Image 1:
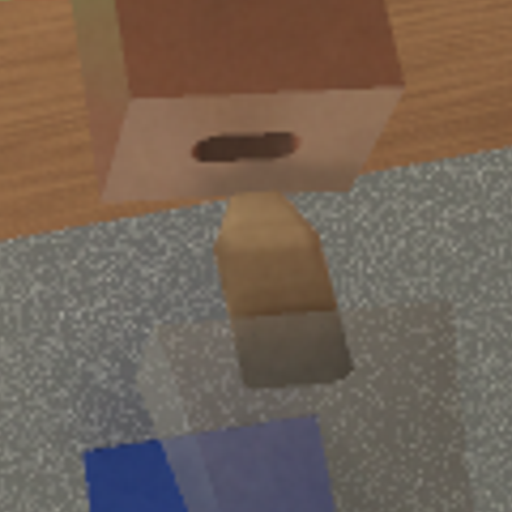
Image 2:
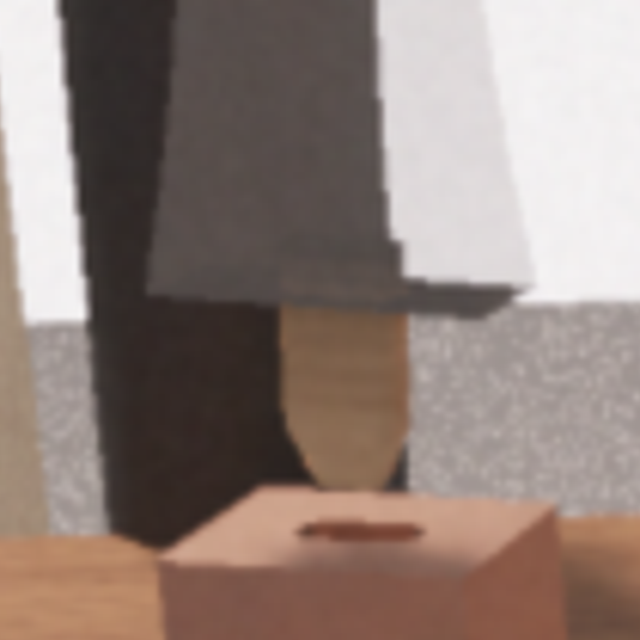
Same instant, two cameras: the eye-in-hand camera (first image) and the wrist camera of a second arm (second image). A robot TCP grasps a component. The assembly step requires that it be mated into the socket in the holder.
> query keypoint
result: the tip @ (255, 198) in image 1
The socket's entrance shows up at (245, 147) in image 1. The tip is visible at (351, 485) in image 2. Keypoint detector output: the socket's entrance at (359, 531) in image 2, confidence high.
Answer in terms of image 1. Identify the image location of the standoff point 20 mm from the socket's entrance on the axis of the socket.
(291, 381)

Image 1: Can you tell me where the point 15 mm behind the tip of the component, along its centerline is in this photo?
(297, 371)

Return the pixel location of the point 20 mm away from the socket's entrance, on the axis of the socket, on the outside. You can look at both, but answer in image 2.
(333, 220)

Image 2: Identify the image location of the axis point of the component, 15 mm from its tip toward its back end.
(341, 249)

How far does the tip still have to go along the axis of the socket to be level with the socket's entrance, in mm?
3.6 mm

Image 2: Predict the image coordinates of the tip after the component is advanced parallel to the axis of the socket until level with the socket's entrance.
(356, 540)

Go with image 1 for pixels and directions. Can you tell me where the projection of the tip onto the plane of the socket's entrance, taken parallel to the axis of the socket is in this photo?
(247, 158)

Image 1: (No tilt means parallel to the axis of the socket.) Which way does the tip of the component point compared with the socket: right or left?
Left

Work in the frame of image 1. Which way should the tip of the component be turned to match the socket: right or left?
Right

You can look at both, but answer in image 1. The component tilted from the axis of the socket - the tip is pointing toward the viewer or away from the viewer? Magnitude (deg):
1 deg away

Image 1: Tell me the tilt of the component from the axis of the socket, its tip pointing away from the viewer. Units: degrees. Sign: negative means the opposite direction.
1

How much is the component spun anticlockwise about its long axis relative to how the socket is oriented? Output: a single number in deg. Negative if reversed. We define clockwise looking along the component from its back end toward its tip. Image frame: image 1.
0
